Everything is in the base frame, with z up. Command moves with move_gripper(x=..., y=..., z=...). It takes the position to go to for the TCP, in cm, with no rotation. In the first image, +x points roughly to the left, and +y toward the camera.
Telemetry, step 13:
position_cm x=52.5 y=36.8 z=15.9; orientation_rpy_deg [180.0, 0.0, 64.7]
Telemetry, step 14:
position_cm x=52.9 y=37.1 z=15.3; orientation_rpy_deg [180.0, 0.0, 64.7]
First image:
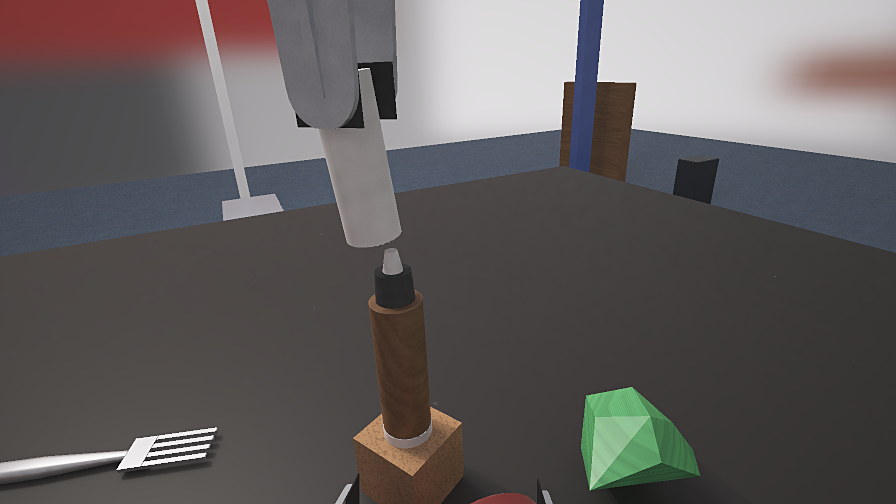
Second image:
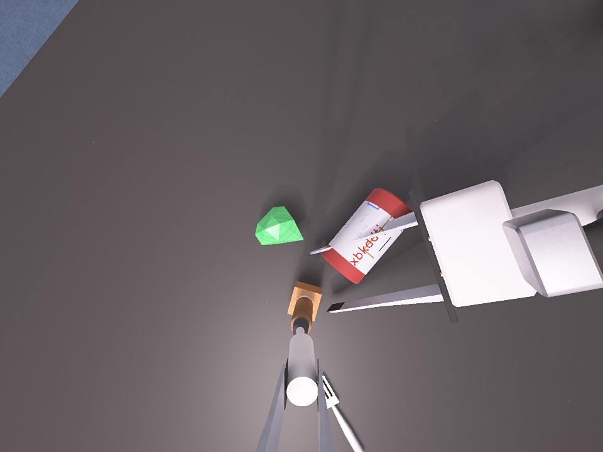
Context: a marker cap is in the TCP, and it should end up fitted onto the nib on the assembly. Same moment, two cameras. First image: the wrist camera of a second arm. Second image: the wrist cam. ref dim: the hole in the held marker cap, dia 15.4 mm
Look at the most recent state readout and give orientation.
[180.0, 0.0, 64.7]
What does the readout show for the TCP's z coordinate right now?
15.3
